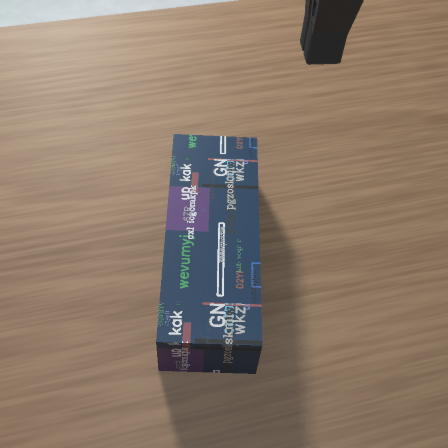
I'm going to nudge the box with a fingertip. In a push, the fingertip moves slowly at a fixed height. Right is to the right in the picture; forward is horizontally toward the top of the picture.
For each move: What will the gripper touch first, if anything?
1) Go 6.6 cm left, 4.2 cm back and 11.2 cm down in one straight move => The box
